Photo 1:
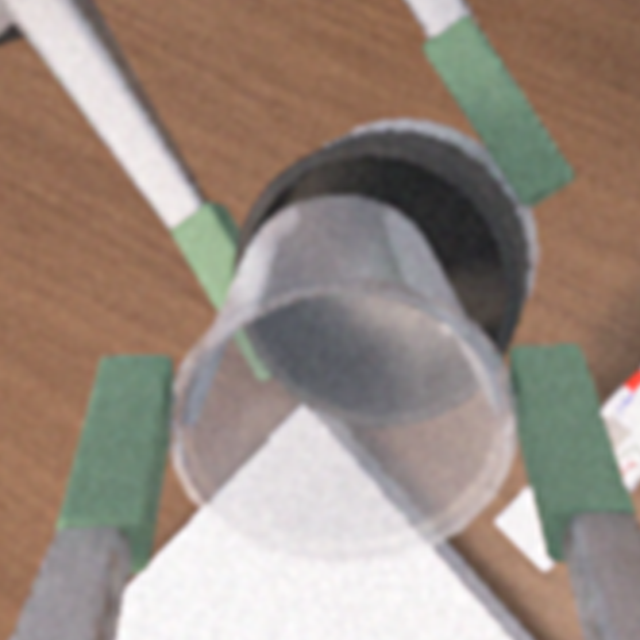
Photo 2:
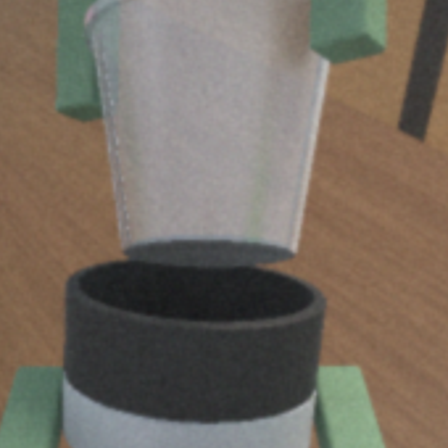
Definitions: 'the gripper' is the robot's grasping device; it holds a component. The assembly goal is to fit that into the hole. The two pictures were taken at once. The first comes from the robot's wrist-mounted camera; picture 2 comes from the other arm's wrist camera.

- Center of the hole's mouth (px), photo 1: x=372, y=288
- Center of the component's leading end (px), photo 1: x=338, y=283
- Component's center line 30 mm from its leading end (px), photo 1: x=342, y=398
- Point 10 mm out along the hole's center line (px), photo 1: x=358, y=305
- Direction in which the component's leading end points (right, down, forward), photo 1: [-0.02, -0.53, 0.85]
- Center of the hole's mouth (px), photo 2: x=196, y=286
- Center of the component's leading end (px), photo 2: x=208, y=254
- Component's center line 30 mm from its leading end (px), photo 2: x=211, y=80
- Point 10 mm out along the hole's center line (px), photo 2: x=199, y=230
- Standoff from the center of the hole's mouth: 6.8 mm
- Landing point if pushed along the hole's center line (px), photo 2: x=206, y=293
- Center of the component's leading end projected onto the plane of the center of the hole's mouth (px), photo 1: x=349, y=273
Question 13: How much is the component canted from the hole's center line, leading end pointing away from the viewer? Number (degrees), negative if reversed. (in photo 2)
-22
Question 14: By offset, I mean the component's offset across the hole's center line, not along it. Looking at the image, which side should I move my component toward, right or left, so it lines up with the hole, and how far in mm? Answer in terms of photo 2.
Left, 1.8 mm
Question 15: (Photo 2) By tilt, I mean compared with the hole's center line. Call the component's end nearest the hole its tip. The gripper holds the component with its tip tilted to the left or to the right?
The tip is tilted to the right.
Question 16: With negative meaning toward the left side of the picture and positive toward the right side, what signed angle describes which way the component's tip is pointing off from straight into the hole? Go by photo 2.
+3°
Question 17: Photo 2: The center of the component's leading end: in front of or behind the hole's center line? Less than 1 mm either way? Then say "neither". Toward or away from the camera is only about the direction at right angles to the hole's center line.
In front
